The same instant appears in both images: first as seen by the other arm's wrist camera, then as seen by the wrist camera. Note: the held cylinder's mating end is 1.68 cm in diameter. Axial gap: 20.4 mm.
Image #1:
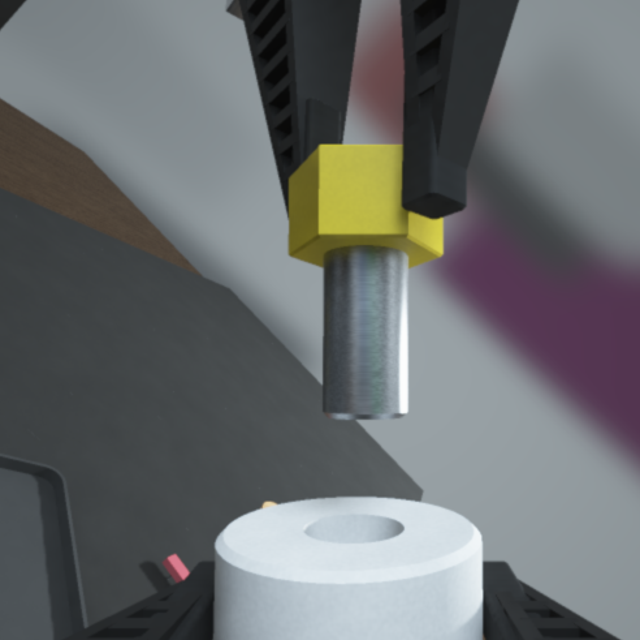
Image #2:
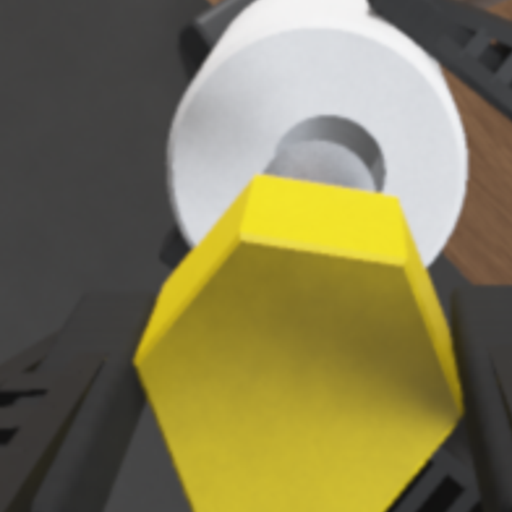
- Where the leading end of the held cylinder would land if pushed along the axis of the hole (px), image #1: [365, 522]
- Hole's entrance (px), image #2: [327, 172]
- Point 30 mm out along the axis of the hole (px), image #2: [322, 249]
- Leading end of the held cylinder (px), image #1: [365, 416]
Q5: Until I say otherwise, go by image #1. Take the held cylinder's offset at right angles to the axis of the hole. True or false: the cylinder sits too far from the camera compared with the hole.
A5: True
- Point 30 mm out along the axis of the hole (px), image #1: [354, 367]
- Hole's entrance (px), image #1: [354, 527]
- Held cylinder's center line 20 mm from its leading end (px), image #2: [310, 257]
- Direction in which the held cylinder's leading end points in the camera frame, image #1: [0.00, 1.00, -0.06]
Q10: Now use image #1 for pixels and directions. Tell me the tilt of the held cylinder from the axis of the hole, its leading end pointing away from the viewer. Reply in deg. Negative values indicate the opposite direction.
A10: 0.3
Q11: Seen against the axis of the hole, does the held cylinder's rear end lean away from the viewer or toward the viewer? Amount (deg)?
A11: Toward, 0.3 degrees
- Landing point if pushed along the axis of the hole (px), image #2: [320, 151]
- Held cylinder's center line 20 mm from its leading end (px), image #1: [365, 315]
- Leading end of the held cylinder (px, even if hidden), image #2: [316, 196]
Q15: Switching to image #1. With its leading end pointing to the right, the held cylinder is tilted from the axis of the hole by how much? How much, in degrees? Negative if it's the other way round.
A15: 0.0
